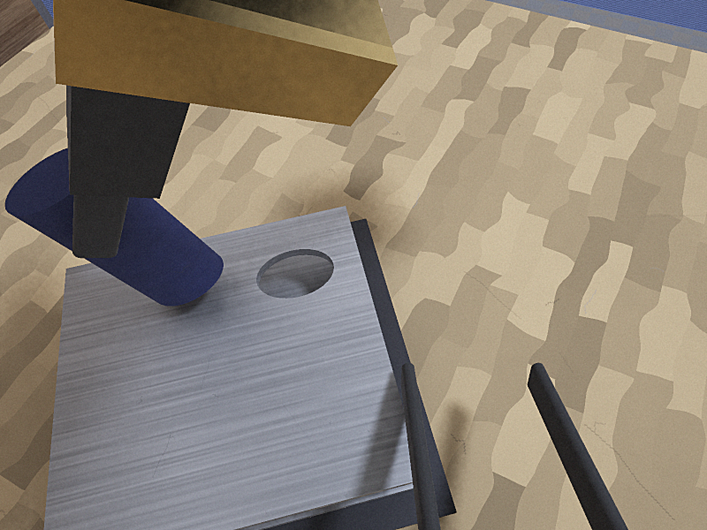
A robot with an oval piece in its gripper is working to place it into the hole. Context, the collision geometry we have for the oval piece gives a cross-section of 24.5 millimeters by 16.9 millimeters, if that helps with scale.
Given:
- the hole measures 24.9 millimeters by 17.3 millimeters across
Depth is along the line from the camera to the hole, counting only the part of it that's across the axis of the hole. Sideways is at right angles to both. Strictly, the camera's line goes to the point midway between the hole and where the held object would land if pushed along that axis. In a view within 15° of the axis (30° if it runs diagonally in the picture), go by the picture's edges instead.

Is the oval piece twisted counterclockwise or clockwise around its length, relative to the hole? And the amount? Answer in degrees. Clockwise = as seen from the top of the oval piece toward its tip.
0°
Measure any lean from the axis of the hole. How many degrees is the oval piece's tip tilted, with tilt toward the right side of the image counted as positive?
14°
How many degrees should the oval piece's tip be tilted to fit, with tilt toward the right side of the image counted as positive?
-14°
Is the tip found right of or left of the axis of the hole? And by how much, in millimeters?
left, 29.3 mm
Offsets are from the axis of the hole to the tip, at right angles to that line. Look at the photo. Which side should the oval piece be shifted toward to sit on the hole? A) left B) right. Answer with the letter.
B
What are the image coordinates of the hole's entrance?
[295, 272]
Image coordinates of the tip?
[187, 278]
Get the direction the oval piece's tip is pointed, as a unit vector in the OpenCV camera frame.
[0.32, 0.46, 0.82]
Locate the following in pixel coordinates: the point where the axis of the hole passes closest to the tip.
[291, 260]
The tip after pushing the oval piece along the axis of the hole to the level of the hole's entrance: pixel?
[196, 290]
